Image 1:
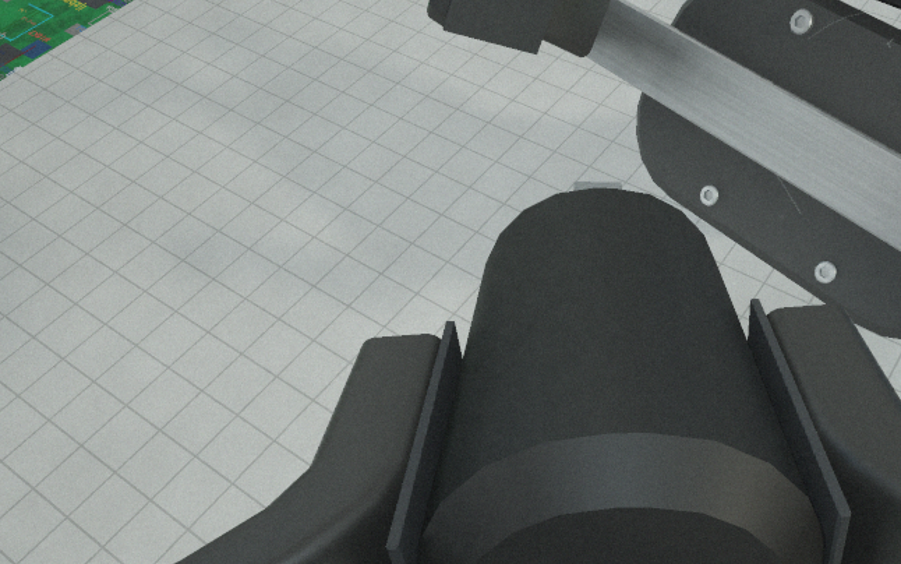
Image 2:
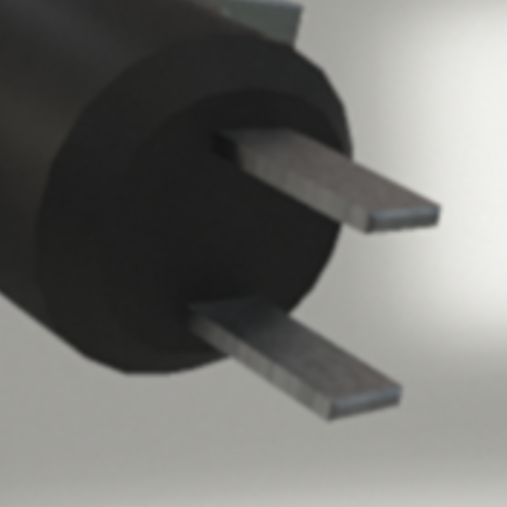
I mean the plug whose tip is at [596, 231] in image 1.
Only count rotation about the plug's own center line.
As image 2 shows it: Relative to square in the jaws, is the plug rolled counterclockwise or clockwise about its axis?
counterclockwise
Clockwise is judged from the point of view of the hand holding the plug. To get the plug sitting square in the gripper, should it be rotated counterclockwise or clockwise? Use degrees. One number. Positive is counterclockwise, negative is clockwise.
5
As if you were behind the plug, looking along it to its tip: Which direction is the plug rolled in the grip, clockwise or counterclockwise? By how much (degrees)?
5 deg clockwise
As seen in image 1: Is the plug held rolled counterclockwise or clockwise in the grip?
clockwise
